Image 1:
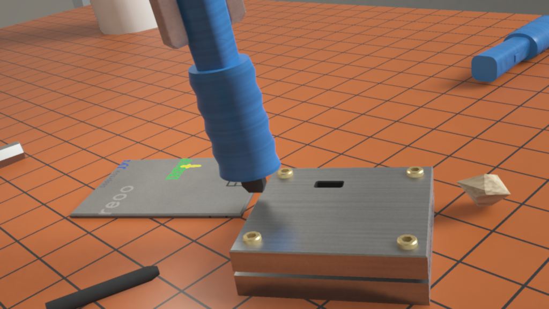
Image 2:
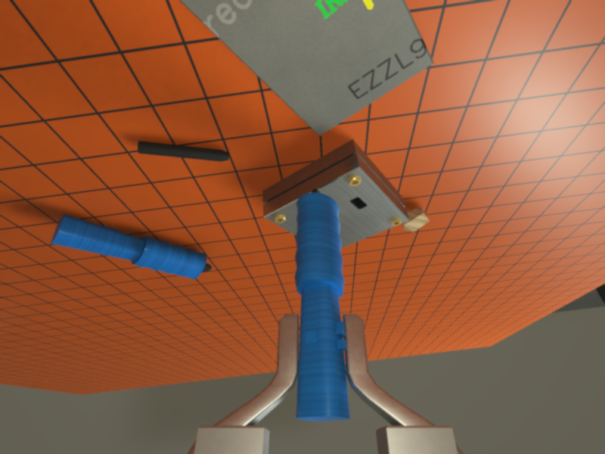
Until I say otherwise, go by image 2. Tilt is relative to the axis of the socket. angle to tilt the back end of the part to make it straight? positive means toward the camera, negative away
-4°
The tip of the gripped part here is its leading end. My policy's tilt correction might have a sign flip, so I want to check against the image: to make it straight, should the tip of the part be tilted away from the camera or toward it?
The tip should be tilted toward the camera.
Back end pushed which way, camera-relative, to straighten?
Away from the camera.
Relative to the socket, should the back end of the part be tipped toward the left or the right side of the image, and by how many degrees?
Toward the right side, 5 degrees
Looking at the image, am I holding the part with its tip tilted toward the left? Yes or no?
No
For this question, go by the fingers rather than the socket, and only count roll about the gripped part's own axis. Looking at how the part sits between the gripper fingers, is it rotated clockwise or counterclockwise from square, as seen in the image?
Counterclockwise
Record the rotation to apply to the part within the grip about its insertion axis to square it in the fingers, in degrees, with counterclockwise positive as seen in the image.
-28°
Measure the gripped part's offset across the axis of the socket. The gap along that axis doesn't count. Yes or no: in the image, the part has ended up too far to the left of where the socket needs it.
Yes
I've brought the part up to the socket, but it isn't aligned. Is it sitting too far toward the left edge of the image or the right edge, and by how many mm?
The left edge, 17.1 mm
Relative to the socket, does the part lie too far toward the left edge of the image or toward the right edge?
It lies too far toward the left edge.
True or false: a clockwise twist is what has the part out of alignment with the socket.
True
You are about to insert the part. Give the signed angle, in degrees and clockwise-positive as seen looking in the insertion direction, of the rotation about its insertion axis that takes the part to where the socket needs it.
-8°
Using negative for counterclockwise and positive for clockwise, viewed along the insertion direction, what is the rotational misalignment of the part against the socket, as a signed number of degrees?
+8°
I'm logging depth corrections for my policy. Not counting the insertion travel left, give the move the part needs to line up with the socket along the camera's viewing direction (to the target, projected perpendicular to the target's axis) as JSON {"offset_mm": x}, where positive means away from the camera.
{"offset_mm": 17.0}
